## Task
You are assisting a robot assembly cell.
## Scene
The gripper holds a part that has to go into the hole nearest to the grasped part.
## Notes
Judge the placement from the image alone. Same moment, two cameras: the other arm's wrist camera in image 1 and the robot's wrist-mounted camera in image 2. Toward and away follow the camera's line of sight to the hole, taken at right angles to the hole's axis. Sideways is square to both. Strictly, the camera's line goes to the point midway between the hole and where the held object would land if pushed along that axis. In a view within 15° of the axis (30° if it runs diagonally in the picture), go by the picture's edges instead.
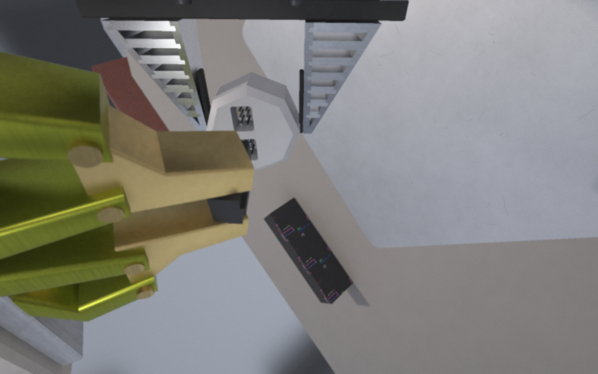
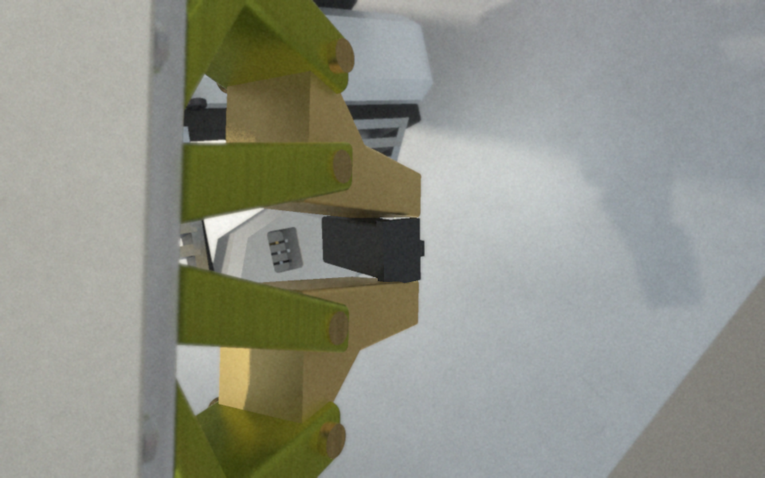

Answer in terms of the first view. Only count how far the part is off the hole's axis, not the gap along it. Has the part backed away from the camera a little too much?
No

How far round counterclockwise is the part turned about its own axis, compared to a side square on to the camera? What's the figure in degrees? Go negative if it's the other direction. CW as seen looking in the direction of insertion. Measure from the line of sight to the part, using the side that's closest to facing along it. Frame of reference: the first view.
13.7

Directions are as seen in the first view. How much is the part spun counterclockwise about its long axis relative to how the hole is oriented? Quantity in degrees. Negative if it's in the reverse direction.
-4.9

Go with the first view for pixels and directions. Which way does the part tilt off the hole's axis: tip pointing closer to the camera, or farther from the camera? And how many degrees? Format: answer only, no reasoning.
11.2° closer

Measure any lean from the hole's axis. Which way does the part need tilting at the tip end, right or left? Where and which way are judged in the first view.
Right

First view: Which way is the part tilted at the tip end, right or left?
Left

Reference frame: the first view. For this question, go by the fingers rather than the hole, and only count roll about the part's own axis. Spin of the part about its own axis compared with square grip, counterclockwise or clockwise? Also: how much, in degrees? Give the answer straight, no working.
7.1° counterclockwise
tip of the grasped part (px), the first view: x=238, y=150
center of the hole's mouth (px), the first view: x=242, y=119
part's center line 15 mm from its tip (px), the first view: x=230, y=188
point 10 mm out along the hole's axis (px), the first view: x=238, y=132
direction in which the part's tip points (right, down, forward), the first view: [0.02, -0.78, 0.62]
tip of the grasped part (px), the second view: x=337, y=238
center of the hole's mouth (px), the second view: x=285, y=249
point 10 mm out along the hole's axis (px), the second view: x=303, y=246
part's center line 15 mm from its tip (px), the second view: x=376, y=246
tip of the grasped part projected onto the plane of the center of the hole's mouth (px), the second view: x=294, y=247
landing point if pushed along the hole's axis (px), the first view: x=248, y=118
